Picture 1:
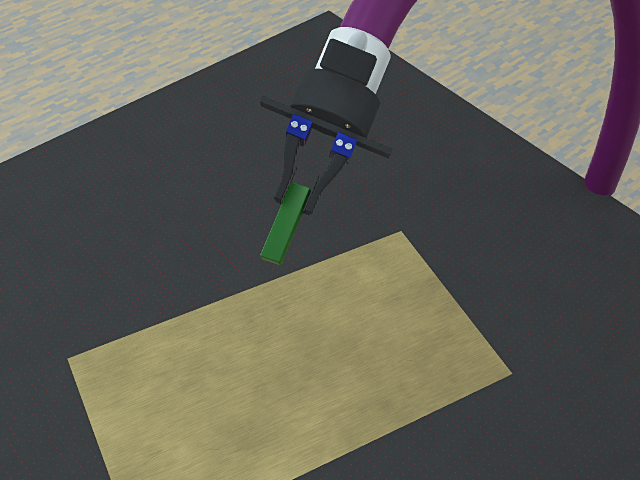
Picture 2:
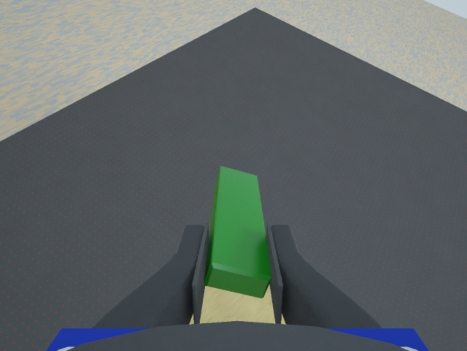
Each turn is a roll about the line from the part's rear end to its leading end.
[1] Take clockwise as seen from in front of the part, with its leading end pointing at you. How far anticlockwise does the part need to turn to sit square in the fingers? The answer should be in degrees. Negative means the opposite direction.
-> -17

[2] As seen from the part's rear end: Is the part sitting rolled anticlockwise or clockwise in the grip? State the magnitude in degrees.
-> Clockwise, 17°

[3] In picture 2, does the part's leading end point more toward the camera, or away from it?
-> Away

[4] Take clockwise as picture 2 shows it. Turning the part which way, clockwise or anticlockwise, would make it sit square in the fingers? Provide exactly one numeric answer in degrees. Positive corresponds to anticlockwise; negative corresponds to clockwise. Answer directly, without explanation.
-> 17

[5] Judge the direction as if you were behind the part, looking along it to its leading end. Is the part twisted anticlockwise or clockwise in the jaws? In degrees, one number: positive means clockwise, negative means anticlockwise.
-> 17
